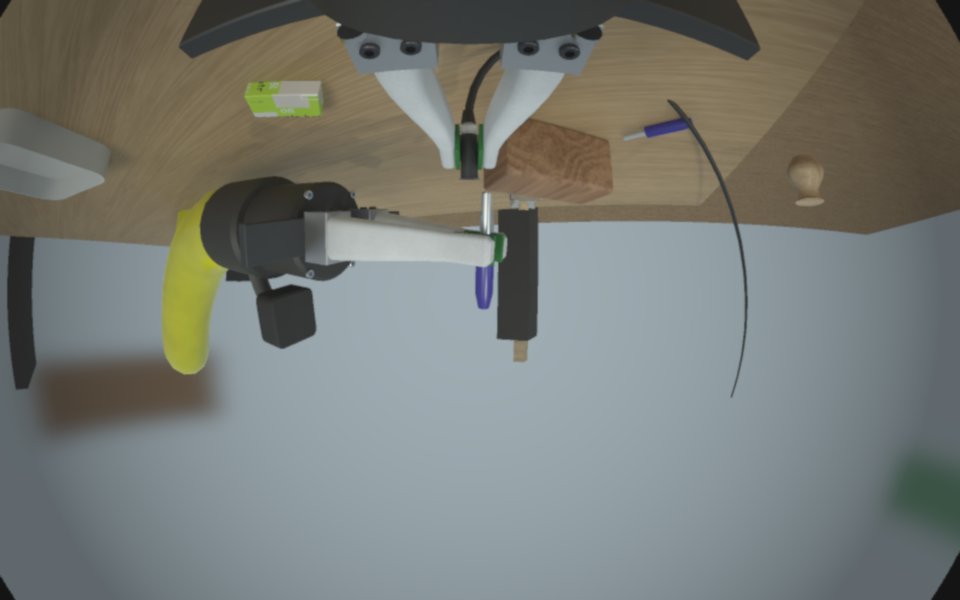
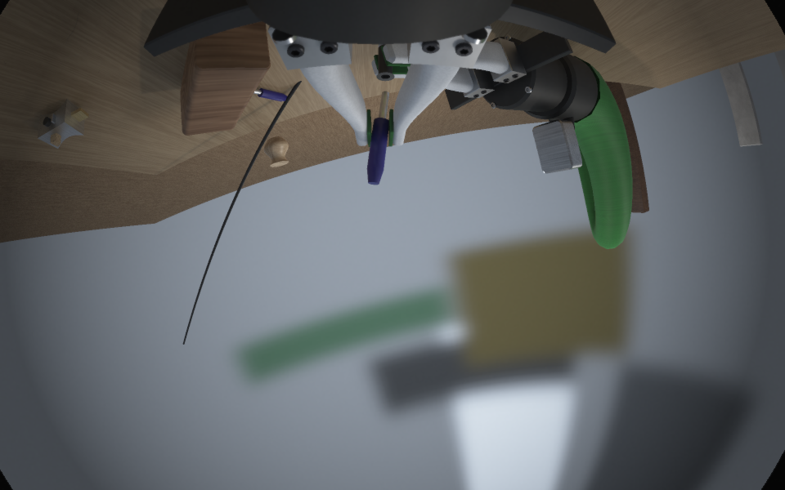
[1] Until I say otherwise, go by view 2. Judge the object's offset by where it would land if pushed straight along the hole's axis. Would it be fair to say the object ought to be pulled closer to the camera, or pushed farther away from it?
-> pulled

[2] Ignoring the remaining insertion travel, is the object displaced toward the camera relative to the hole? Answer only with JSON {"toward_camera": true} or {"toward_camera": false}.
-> {"toward_camera": false}

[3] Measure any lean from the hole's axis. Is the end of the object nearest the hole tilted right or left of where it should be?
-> right

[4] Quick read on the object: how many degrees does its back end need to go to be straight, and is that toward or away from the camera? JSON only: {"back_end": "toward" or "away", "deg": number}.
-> {"back_end": "away", "deg": 6}
